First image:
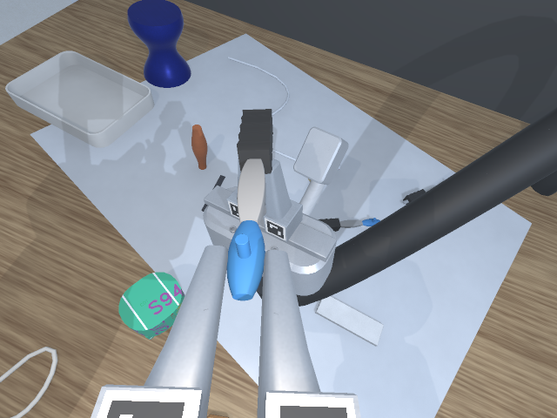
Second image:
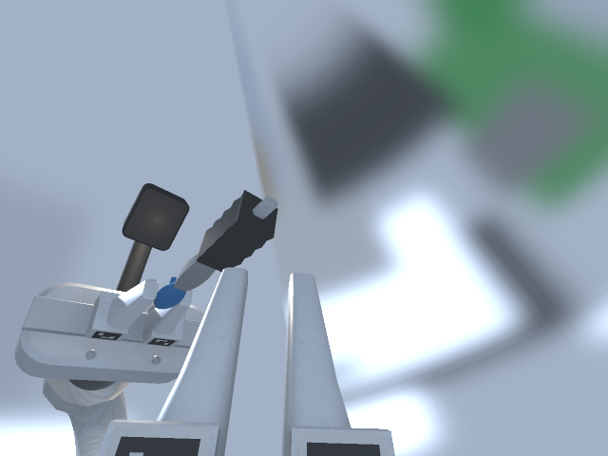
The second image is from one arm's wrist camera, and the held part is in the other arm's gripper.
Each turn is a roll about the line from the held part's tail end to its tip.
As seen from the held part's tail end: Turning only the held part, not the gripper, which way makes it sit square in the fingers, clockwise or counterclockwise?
Clockwise
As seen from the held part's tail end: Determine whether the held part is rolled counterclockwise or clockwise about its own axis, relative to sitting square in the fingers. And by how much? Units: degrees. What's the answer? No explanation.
Counterclockwise, 9 deg
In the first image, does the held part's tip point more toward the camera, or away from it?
Away
